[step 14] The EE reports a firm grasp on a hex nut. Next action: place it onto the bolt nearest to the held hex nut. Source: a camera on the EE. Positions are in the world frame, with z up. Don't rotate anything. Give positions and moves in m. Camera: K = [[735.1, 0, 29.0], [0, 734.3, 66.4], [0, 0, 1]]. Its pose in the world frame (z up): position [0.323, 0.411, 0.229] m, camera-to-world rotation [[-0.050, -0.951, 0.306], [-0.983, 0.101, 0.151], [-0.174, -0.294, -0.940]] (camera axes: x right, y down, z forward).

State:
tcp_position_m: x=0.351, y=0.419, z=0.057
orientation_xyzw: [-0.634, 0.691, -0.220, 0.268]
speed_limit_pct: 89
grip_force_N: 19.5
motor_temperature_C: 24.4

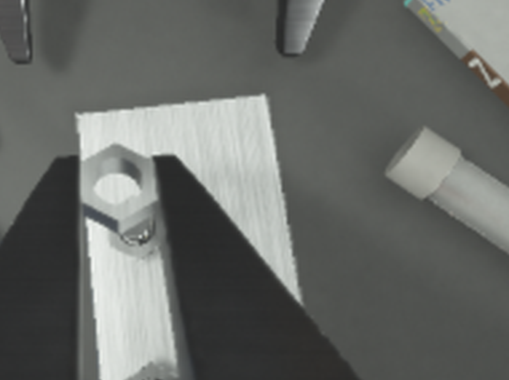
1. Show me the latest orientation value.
[-0.634, 0.691, -0.220, 0.268]
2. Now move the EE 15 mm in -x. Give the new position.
x=0.336, y=0.419, z=0.057
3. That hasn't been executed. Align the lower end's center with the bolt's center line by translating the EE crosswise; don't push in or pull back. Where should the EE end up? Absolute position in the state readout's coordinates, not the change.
x=0.348, y=0.417, z=0.057
